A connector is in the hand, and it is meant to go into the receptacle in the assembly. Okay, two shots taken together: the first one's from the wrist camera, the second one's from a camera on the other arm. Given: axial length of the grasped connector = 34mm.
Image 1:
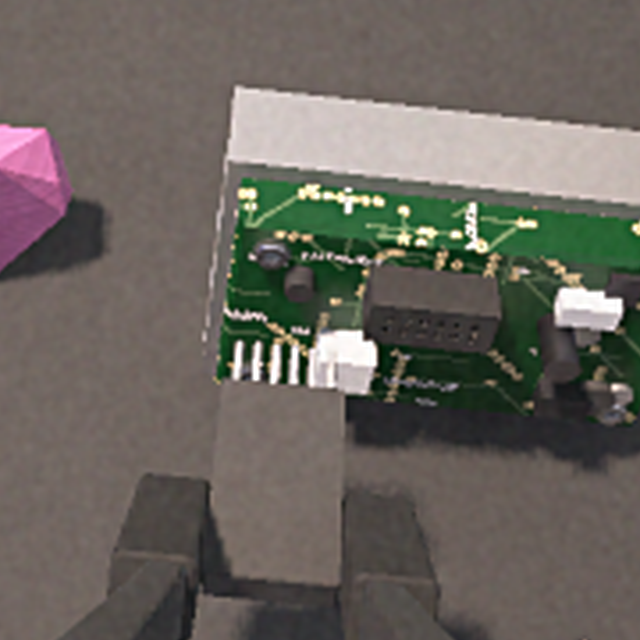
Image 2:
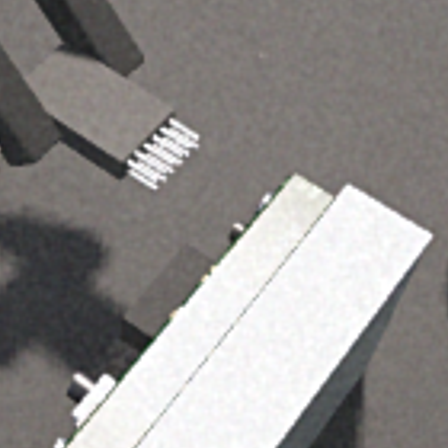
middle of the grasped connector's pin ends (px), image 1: [285, 353]
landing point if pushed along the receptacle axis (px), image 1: [287, 292]
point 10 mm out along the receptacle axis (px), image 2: [108, 260]
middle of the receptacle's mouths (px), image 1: [430, 329]
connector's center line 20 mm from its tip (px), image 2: [93, 110]
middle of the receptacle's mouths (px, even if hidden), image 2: [153, 290]
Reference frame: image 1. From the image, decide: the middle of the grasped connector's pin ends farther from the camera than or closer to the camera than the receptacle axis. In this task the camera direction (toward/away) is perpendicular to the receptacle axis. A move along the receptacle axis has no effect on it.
closer
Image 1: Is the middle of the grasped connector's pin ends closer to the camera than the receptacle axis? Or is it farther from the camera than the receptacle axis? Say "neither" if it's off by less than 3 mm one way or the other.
closer
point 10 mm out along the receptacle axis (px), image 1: [434, 386]
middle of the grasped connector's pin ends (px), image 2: [177, 164]
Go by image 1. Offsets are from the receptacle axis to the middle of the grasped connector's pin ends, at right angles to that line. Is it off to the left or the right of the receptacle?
left
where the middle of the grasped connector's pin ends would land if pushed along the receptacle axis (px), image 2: [225, 195]
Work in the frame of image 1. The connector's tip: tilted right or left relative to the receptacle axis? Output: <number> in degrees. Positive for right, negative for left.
1.4
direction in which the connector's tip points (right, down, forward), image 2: [0.76, 0.52, -0.40]
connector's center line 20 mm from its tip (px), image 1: [276, 484]
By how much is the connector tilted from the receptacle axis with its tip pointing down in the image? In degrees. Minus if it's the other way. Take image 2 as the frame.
0.5
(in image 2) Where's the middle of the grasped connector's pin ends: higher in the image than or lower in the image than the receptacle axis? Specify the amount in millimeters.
21.6 mm higher
